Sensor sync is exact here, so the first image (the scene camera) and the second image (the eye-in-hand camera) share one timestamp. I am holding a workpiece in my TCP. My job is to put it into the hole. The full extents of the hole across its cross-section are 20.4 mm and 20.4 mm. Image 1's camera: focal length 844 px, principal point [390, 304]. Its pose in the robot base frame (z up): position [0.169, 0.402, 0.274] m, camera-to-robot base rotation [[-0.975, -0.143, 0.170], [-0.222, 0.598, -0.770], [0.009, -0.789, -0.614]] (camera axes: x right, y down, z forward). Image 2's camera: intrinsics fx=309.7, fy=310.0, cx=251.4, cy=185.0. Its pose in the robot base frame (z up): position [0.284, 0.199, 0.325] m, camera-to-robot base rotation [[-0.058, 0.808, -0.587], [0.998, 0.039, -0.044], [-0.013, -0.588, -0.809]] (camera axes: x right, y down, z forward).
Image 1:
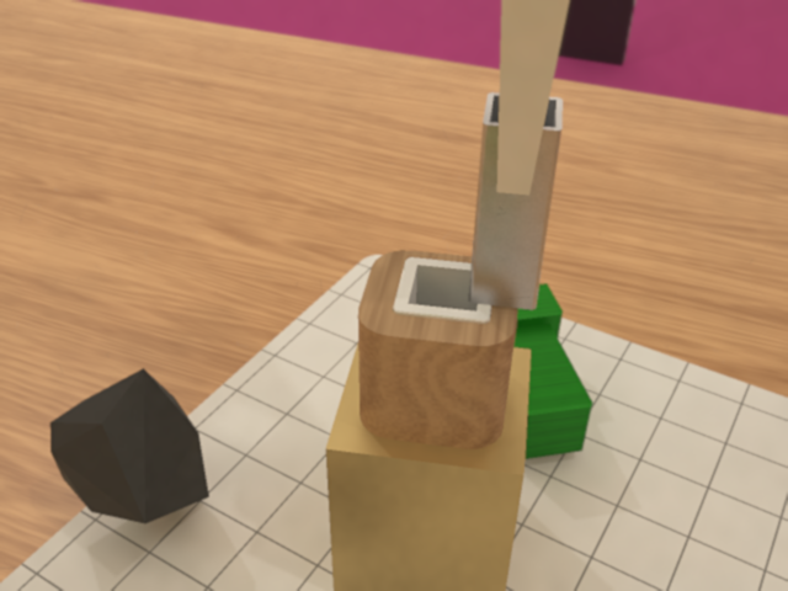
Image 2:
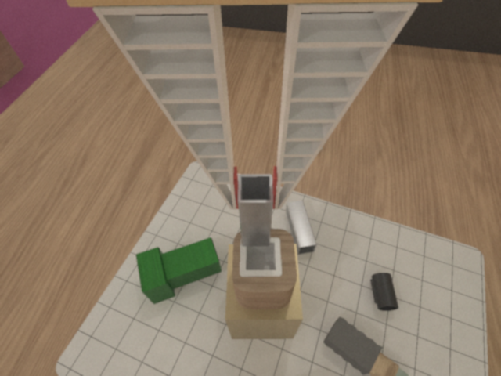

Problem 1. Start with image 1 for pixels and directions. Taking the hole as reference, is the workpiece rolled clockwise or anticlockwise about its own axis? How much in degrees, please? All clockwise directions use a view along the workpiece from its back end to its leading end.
0°

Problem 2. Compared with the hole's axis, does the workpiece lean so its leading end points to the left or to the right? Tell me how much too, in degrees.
0°

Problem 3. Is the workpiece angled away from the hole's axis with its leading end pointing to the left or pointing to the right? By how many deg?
0°

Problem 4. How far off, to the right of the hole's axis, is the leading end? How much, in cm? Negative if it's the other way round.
+1.73

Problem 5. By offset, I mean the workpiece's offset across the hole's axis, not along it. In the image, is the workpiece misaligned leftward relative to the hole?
No

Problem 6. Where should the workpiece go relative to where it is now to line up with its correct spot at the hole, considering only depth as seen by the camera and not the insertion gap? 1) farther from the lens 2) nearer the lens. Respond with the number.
2

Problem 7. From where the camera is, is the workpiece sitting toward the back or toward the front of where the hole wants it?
back
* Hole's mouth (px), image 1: [445, 287]
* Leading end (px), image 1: [503, 286]
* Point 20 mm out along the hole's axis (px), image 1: [449, 231]
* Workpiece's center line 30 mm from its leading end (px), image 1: [513, 200]
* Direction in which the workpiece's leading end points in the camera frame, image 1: [-0.01, 0.79, 0.61]
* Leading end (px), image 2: [255, 233]
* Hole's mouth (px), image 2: [260, 256]
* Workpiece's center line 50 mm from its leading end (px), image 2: [255, 195]
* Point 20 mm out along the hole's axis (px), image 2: [260, 243]
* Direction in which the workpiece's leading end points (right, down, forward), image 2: [0.01, 0.59, 0.81]
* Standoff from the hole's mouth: 0.02 cm
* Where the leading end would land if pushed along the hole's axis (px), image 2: [255, 233]
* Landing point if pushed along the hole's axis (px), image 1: [503, 286]
